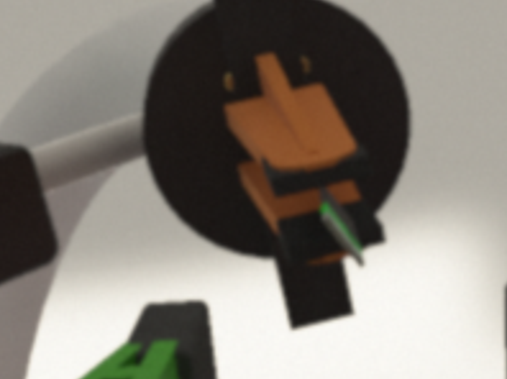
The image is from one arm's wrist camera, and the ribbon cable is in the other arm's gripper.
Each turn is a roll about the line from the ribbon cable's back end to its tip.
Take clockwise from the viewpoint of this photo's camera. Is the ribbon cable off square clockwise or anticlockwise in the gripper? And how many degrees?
Anticlockwise, 25°
